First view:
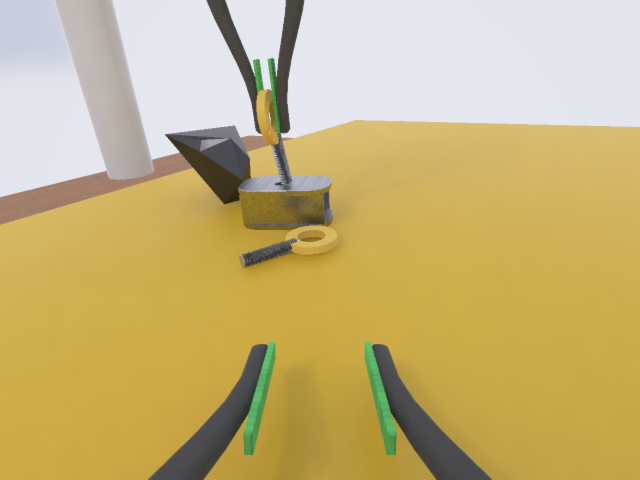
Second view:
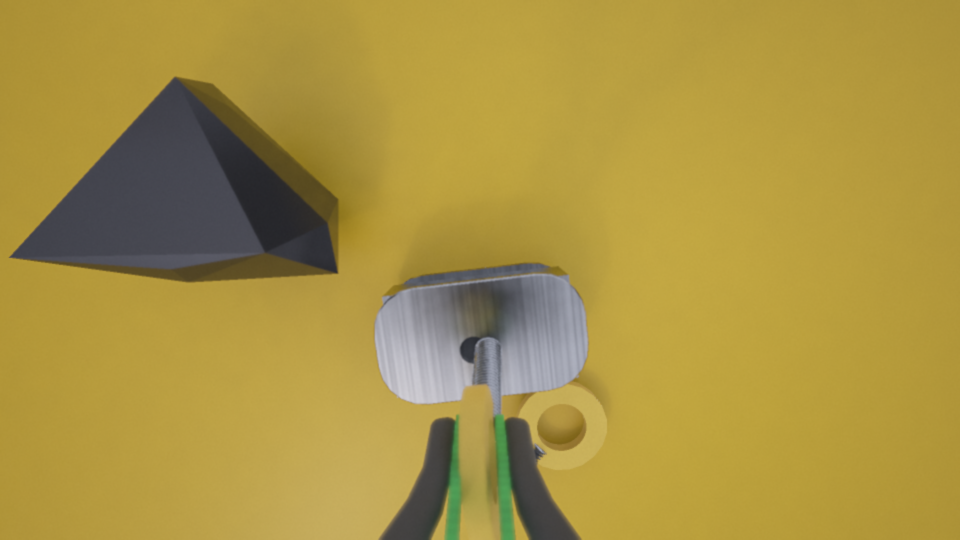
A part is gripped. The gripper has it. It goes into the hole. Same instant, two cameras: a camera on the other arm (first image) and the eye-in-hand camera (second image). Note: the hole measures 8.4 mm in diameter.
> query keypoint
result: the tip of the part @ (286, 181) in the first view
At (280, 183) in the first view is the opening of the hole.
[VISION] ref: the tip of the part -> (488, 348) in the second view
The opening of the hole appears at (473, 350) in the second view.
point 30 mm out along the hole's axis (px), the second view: (472, 387)
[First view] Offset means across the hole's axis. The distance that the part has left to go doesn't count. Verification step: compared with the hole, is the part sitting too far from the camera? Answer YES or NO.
NO
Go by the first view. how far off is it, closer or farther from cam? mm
closer, 0.9 mm
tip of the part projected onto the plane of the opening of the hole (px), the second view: (488, 347)
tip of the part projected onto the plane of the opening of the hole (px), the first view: (286, 183)
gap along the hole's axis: 1.1 mm
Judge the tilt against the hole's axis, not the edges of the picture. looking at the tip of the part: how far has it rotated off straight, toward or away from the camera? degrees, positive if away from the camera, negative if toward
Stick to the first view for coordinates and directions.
+13°
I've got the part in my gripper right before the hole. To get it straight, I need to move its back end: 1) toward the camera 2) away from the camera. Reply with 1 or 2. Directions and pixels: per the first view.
2
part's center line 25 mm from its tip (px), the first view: (277, 147)
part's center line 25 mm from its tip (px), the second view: (485, 402)
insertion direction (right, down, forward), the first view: [0.06, 0.90, 0.43]
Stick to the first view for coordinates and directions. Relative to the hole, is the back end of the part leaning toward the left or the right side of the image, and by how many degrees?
Toward the left side, 8 degrees
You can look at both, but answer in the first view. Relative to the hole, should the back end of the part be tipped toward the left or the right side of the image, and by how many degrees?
Toward the right side, 8 degrees
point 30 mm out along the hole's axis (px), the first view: (275, 138)
